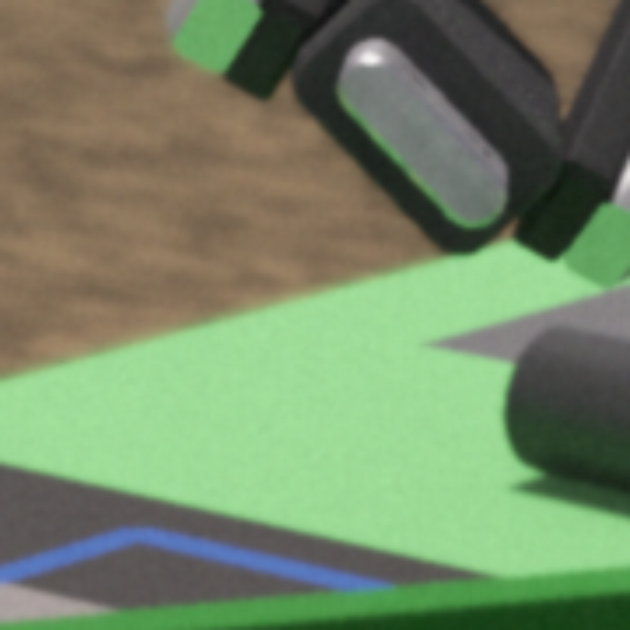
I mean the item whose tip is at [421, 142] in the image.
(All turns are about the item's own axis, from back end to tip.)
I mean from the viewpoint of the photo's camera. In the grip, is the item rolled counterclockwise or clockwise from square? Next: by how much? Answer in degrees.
Clockwise, 17°
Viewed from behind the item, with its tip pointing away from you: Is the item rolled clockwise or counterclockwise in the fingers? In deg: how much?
Counterclockwise, 17°
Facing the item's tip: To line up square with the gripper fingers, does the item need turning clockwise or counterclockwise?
Counterclockwise
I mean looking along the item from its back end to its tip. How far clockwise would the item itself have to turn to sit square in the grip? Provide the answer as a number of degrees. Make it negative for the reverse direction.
+17
